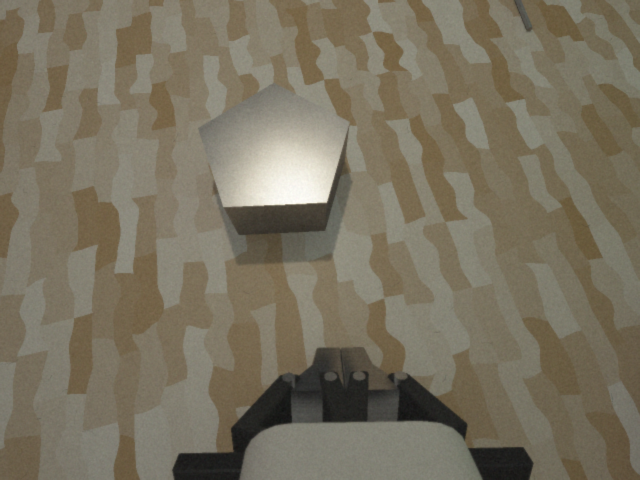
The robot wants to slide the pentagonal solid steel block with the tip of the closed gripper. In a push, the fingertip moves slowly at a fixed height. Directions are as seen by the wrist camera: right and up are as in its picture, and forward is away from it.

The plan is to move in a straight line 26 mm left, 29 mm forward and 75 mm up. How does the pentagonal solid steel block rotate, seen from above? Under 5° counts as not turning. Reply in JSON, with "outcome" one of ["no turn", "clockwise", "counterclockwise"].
{"outcome": "no turn"}

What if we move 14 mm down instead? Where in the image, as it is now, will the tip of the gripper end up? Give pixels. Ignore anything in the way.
(340, 395)

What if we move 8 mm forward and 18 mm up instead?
(339, 316)

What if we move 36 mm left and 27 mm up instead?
(255, 300)

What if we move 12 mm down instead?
(340, 391)
